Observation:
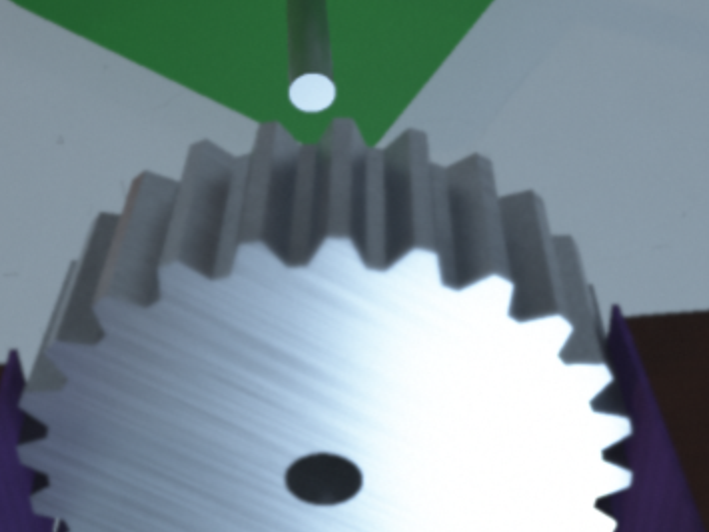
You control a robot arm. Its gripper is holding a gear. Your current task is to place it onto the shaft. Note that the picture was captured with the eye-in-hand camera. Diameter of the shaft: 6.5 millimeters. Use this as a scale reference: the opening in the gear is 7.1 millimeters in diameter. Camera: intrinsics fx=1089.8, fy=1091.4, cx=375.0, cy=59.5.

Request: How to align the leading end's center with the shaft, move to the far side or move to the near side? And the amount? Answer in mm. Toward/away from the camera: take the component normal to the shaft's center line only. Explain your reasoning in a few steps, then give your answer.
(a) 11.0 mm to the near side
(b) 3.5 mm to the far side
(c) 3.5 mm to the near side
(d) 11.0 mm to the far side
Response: Leading end at (330,341), shaft at (312,92)
Gap along the axis ≈ 50.3 mm
Pushed straight on, it lands at (312,72)
Its miss has a component of 20.8 px to the near side
Scale that way ≈ 5.9 px/mm
Offset = 20.8 / 5.9 = 3.5 mm
=> b

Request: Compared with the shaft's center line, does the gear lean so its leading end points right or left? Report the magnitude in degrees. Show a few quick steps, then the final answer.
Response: Leading end at (330,341)
10 mm back along its center line: (326,418)
If it were straight, that would be at (335,421)
The difference has a component of 8.8 px left
At about 10.67 px/mm, that's 8.8 / 10.67 = 0.8 mm
Its tail end leans asin(0.8 / 10) = 5° that way, so its leading end points right
=> 5 degrees right

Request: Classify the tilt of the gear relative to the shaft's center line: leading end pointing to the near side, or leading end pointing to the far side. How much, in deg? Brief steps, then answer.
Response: If it were straight, the gear would be seen about 47° from end-on
It's seen about 44° from end-on
Its tail end leans 47 - 44 = 3° to the near side, so its leading end points to the far side
=> 3 degrees to the far side
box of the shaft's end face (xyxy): [289, 73, 334, 111]
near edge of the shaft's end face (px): (311,73)
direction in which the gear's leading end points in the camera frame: [0.00, -0.50, 0.87]
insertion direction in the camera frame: [-0.09, -0.54, 0.84]
